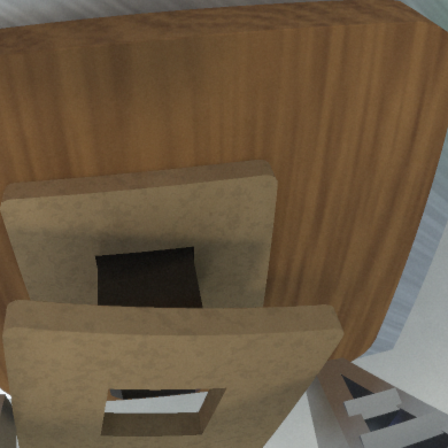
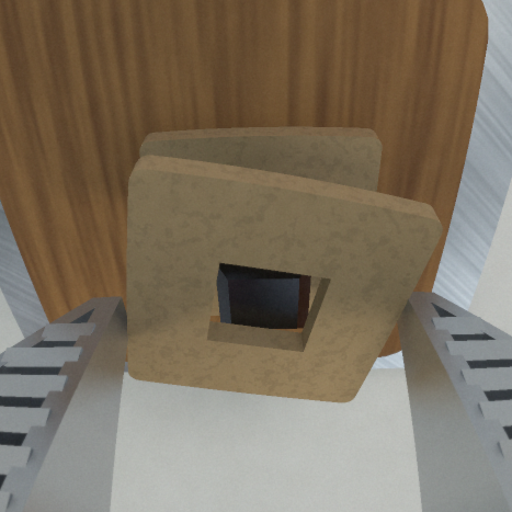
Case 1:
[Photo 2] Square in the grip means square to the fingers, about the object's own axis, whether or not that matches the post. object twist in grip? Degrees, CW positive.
+12°
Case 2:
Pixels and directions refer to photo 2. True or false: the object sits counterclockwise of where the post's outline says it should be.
False.
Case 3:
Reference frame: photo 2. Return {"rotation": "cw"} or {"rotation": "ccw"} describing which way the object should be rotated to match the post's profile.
{"rotation": "ccw"}
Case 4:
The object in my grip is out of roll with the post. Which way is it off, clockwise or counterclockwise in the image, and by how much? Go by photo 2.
Clockwise, by 12°.
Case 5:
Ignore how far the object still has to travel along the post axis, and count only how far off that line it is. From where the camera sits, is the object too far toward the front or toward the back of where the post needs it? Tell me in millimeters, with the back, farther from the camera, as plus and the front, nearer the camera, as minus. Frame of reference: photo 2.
-2.9 mm
